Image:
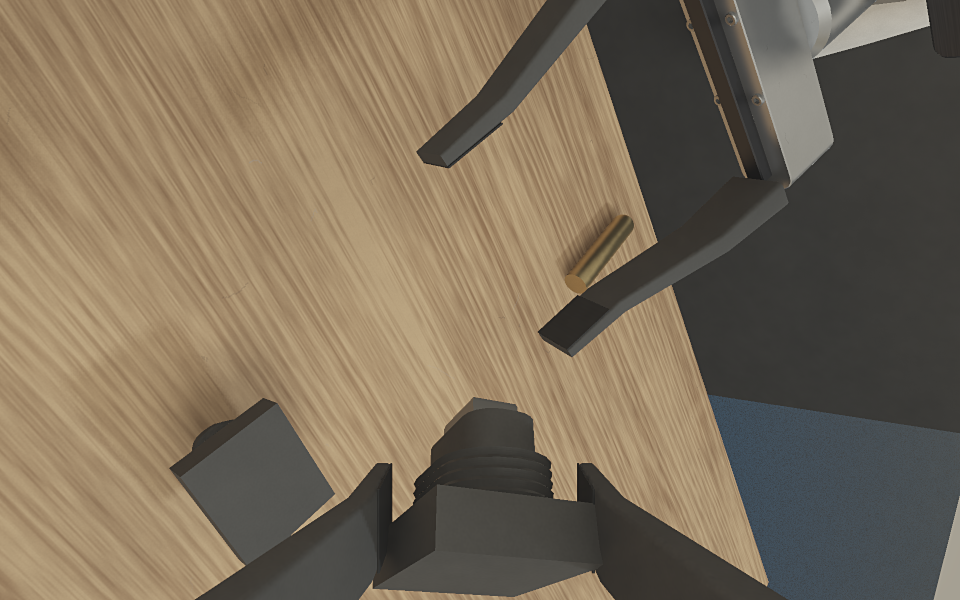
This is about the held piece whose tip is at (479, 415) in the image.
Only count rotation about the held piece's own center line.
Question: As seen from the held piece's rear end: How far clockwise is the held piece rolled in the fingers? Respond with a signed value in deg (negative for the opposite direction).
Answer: 23

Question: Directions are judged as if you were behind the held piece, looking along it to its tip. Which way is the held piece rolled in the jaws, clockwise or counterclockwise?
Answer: clockwise
